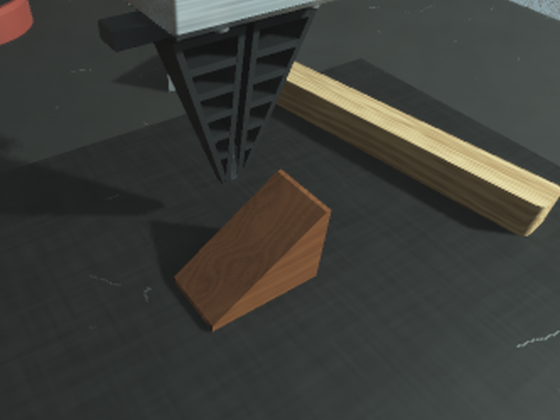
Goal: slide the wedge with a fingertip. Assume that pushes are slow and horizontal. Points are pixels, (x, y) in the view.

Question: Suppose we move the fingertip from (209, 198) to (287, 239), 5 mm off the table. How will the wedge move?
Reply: It slides, and turns clockwise by about 20° (seen from above).
